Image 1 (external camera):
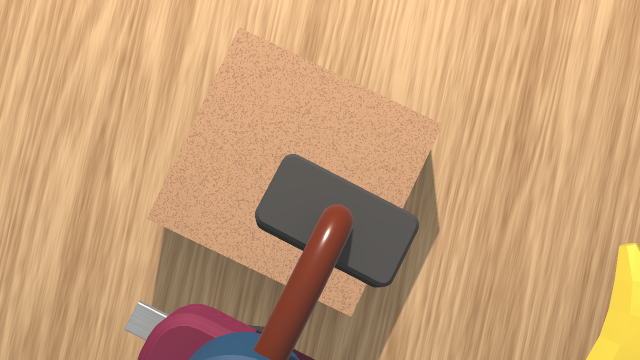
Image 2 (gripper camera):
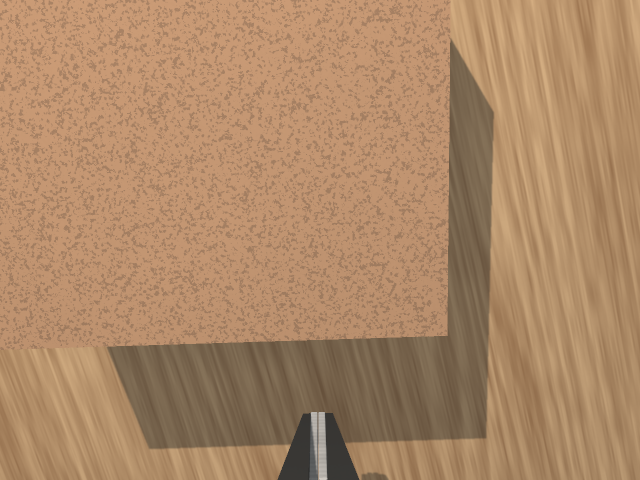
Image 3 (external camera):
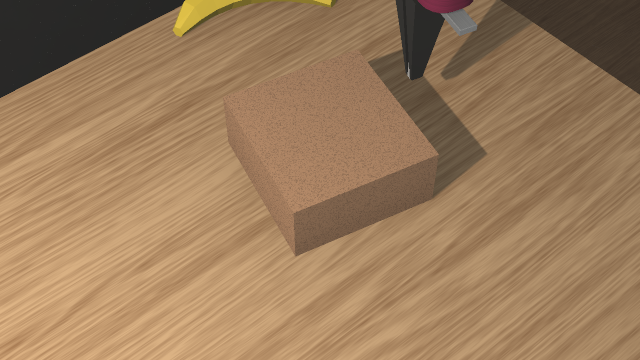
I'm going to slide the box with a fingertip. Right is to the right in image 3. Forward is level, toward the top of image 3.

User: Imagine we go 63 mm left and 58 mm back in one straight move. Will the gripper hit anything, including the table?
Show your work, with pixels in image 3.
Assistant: Path of the gripper's tip: [414, 75] to [343, 124]
Height above the table: 44 mm to 44 mm
After 30 mm, a finger hits the box at [387, 88].
Answer: Yes
